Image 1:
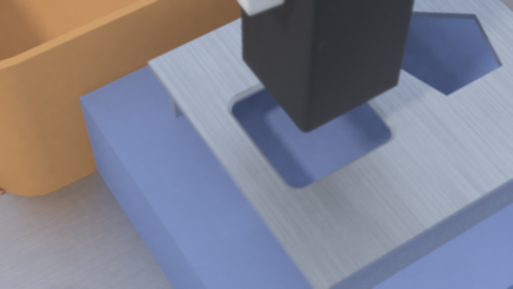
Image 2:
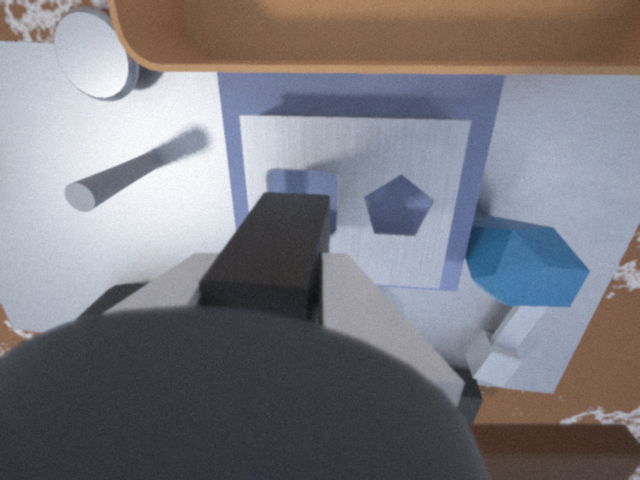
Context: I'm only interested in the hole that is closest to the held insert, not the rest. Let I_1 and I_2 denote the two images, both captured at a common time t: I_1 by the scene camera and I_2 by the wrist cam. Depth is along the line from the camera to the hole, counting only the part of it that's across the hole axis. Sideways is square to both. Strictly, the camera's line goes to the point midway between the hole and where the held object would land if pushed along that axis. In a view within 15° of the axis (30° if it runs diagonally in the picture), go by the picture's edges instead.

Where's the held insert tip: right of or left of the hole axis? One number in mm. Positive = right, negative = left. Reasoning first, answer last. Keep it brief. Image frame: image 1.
Tip at [319, 69], hole at [311, 118]
Gap along the axis ≈ 18.2 mm
Pushed straight in, it lands at [315, 119]
Its miss has a component of 4.3 px right
Scale that way ≈ 4.24 px/mm
Offset = 4.3 / 4.24 = 1.0 mm
Final answer: 1.0
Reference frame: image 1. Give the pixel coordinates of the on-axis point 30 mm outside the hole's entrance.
[317, 32]
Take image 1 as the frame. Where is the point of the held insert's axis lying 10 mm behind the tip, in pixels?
[322, 39]
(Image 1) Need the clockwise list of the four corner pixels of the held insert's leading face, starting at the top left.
[239, 56], [333, 10], [401, 83], [303, 135]
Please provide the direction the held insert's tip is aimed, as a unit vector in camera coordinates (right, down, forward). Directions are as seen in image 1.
[0.00, 0.57, 0.82]
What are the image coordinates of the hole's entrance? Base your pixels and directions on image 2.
[302, 204]
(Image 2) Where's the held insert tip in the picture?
[296, 224]
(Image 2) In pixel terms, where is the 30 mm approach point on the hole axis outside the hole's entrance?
[289, 236]
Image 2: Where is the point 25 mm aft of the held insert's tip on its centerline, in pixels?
[283, 257]
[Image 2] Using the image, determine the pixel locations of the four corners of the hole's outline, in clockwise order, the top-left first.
[267, 170], [337, 172], [336, 236], [271, 233]
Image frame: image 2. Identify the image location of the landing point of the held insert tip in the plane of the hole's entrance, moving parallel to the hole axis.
[304, 206]
